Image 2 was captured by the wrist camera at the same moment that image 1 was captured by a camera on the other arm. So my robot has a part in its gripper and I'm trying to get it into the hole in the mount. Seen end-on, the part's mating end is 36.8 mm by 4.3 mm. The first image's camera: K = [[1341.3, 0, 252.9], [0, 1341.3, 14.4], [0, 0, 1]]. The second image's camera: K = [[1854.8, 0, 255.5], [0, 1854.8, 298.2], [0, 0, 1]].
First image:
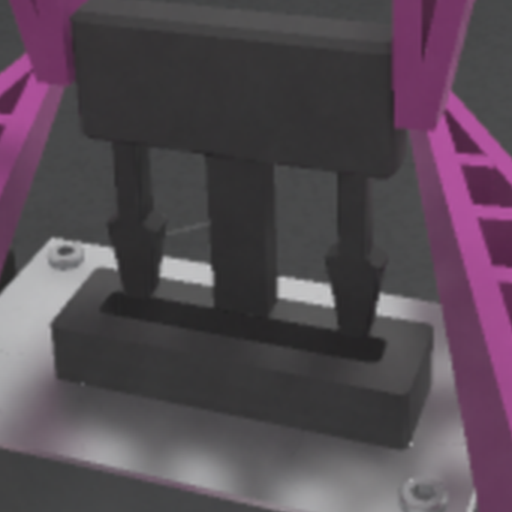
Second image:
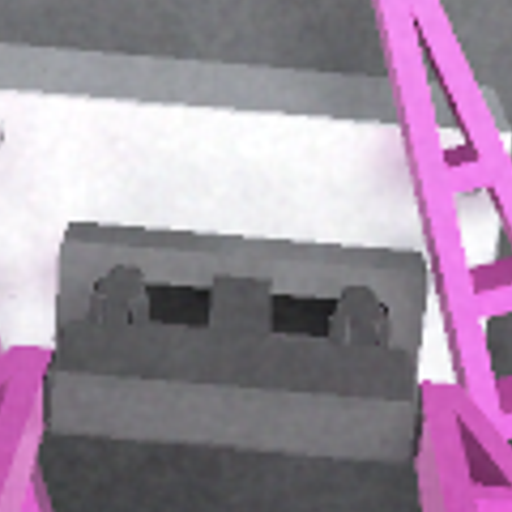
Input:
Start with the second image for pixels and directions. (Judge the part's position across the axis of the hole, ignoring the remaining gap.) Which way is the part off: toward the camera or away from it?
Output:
Toward the camera, 2.9 mm.
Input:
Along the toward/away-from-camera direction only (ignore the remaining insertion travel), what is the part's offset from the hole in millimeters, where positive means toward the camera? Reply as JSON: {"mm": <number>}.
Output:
{"mm": 2.9}
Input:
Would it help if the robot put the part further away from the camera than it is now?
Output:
Yes
